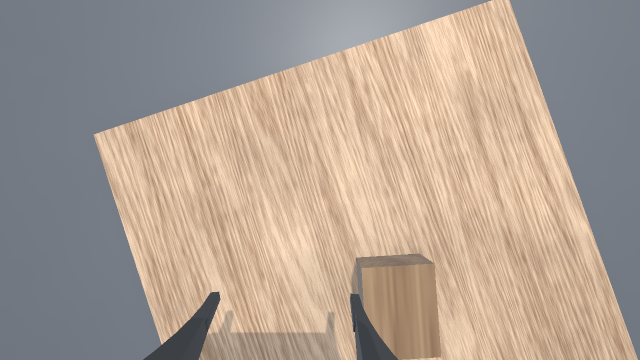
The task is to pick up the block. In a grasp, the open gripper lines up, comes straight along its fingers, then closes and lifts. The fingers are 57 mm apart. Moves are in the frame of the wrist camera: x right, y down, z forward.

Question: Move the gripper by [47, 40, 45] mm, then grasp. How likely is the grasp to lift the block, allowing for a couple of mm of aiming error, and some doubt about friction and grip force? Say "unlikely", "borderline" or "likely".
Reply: unlikely

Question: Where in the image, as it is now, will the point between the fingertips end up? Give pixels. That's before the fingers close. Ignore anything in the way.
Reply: [374, 336]

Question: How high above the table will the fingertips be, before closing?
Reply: 15 mm

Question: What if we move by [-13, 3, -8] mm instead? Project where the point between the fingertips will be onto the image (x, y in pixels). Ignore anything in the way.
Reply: [250, 309]

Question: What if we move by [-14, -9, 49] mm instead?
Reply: [270, 251]

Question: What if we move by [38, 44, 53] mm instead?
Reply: [357, 336]
